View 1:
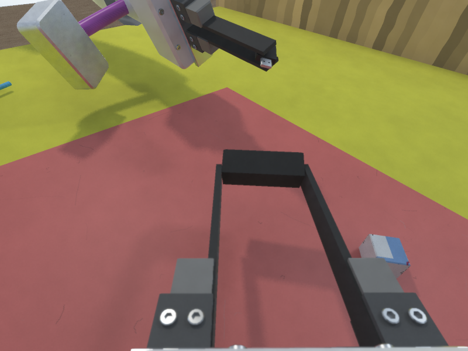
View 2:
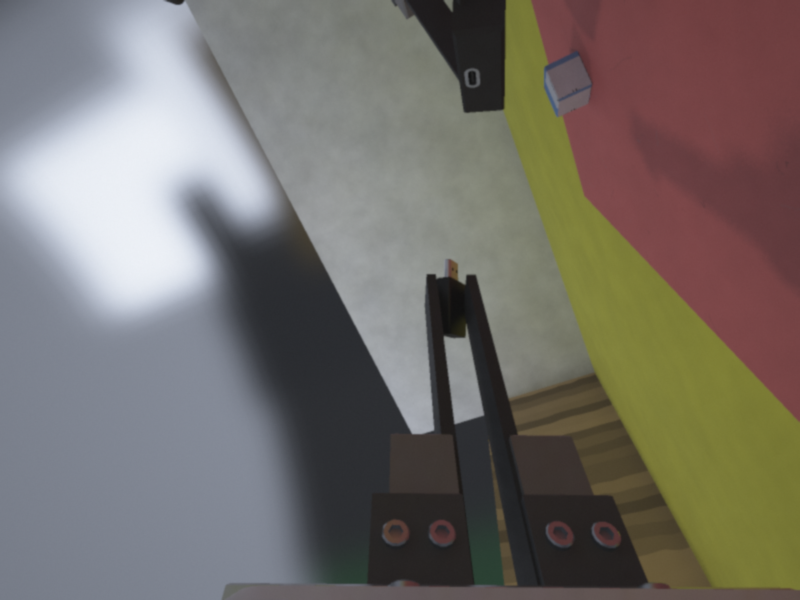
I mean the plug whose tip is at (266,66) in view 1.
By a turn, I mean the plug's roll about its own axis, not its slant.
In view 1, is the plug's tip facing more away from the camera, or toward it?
toward

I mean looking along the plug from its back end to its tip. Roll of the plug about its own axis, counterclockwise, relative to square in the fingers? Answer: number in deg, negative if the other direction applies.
+29
